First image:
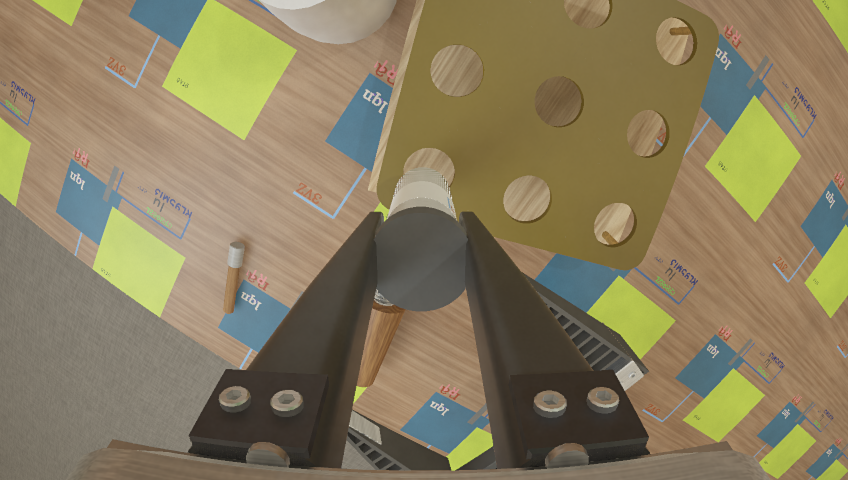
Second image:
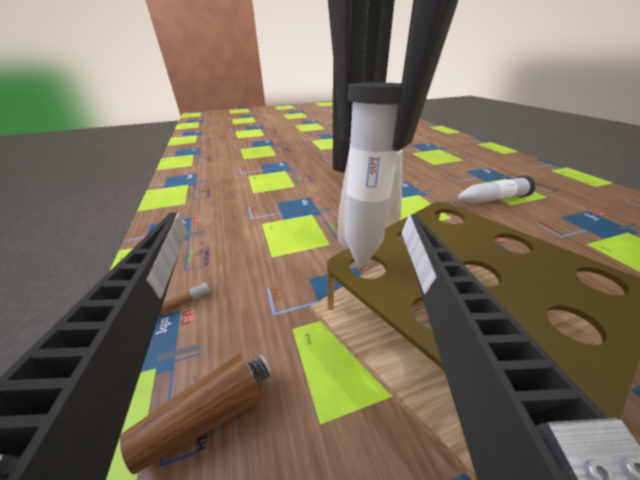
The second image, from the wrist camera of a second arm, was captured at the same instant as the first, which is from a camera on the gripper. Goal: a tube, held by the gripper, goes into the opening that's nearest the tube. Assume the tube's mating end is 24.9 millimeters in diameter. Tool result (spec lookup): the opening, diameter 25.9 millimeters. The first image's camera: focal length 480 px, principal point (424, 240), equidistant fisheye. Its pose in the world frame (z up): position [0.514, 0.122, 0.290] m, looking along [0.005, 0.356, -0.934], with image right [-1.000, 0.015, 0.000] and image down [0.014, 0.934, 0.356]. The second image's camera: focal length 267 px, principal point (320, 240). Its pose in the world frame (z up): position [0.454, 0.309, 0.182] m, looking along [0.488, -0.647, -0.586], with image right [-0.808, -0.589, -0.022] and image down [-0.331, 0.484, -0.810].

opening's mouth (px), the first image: (429, 173)
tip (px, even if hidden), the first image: (422, 184)
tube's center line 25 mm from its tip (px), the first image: (422, 195)
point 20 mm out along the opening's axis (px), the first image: (429, 182)
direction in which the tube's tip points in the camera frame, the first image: [0.00, -0.32, 0.95]
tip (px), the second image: (360, 264)
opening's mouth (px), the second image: (367, 265)
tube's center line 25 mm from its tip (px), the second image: (364, 233)
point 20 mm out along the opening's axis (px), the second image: (370, 243)
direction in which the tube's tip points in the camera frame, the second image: [0.00, 0.83, 0.56]
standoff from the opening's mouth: 4 mm
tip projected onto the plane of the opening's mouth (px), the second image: (360, 267)
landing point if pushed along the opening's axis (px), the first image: (422, 182)
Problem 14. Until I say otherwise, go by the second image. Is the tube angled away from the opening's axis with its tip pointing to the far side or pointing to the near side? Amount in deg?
2° to the near side
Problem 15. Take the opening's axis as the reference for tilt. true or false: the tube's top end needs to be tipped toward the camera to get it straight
true
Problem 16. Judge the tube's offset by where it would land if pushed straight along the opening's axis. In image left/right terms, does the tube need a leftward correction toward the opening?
No
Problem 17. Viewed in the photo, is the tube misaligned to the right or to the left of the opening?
Left
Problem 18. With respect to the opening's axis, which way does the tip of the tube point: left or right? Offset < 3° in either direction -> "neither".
neither
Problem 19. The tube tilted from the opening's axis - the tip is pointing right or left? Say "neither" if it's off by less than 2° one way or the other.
neither
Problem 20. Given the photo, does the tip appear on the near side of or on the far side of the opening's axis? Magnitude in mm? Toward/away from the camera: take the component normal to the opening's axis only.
3 mm to the near side
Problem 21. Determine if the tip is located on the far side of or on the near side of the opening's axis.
near side
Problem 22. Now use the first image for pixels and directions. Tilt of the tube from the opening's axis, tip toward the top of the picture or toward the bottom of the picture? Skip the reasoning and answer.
down
